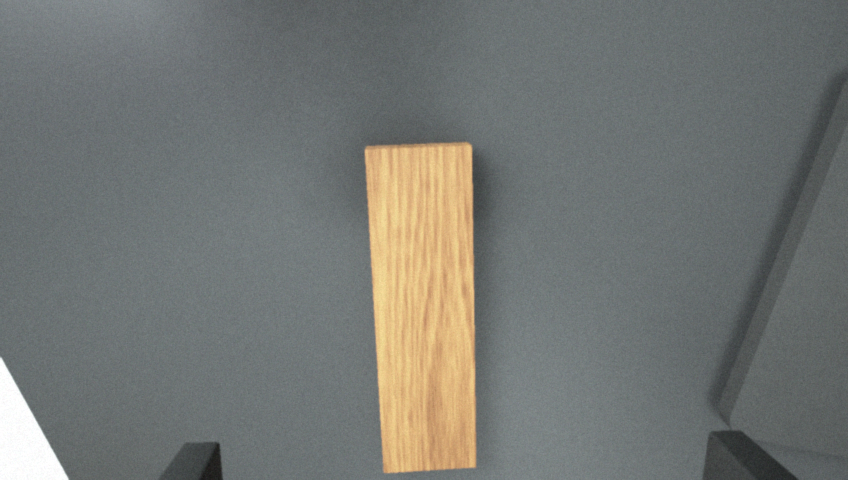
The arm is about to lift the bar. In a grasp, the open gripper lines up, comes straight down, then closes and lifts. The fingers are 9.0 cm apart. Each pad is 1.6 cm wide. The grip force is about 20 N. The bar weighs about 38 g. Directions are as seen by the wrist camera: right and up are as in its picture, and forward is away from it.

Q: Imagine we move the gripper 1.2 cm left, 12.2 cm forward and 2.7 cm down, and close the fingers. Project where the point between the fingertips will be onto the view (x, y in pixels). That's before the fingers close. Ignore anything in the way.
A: (415, 421)

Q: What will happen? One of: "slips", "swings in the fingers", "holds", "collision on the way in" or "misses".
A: misses
